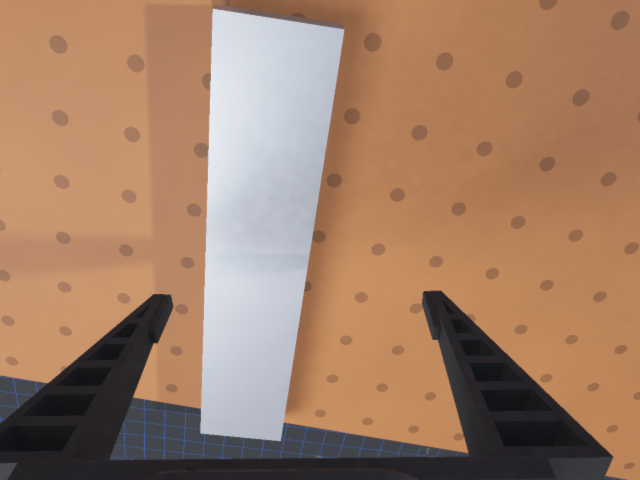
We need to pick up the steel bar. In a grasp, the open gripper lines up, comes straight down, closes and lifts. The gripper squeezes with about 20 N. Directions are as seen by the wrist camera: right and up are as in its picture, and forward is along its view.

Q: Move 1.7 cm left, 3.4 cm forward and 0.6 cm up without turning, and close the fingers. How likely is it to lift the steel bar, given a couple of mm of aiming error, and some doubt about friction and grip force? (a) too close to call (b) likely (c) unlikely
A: b

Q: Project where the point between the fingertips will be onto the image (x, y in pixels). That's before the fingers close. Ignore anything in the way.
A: (261, 274)
